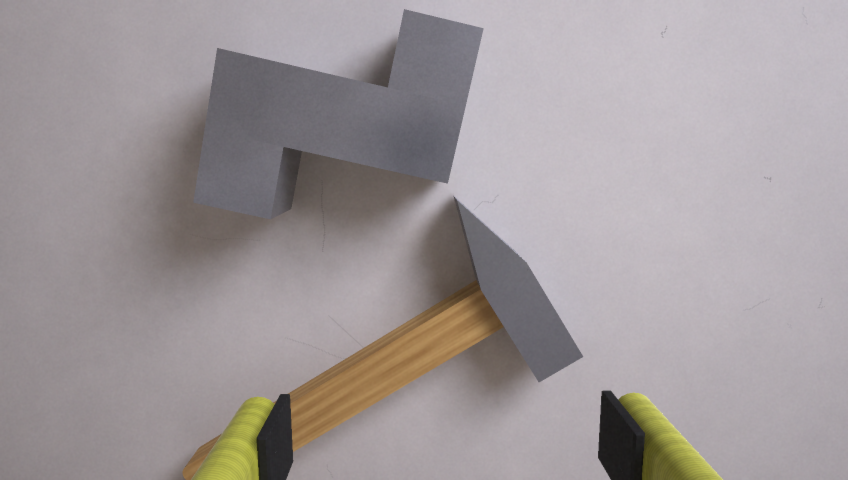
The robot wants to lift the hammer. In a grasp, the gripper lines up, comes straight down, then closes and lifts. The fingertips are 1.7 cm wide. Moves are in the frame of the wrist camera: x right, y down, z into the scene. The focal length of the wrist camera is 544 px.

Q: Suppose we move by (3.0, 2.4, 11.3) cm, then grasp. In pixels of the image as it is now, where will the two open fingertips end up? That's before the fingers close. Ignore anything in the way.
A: (421, 394) and (584, 392)

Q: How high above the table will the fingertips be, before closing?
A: 0.9 cm

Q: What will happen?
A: A finger hits the hammer on the way in.

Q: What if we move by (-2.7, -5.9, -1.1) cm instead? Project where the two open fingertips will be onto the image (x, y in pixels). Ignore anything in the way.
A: (154, 172) and (491, 170)

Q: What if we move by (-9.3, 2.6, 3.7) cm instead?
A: (16, 472) and (257, 468)
